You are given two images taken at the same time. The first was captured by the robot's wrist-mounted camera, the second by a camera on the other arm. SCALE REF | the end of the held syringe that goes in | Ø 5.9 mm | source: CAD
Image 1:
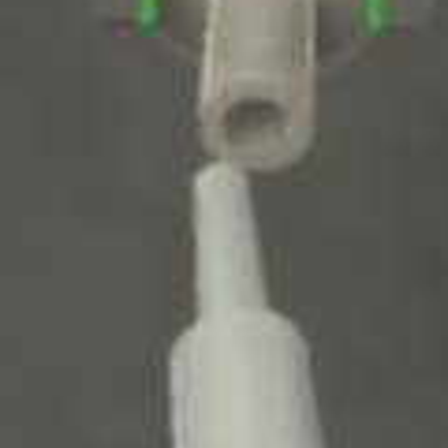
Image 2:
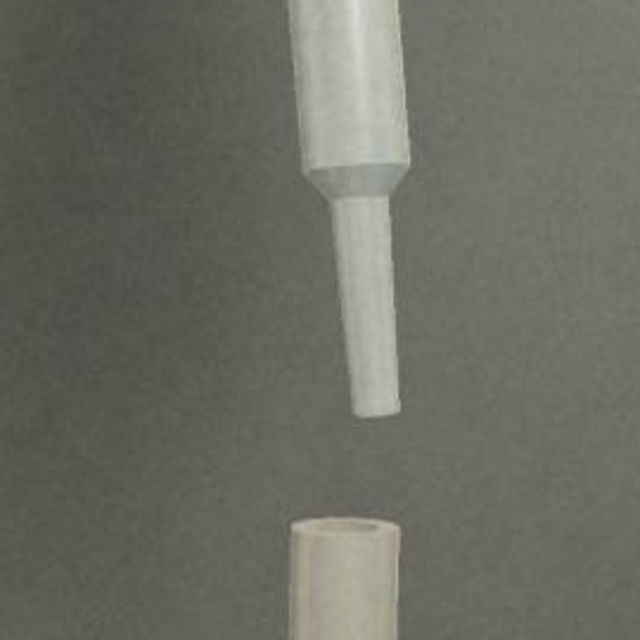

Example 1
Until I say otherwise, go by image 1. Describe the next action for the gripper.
Tilt the held syringe's rear end 5.9° left and 4.5° away from the camera, pivoting on its tip. Move the held syringe 3.0 mm right and 2.3 mm away from the camera. Then push it straight in.
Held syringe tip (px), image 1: (221, 184)
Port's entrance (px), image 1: (256, 126)
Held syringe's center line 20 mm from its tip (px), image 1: (235, 321)
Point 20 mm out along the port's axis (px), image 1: (249, 259)
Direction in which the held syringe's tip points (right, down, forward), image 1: [-0.15, -0.50, 0.85]
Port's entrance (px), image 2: (345, 526)
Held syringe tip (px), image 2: (376, 412)
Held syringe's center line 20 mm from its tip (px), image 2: (360, 218)
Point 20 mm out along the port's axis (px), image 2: (350, 337)
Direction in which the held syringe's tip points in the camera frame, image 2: [0.08, 0.99, 0.09]
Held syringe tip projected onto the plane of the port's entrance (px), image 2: (373, 531)
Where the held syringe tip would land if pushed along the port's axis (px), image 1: (227, 106)
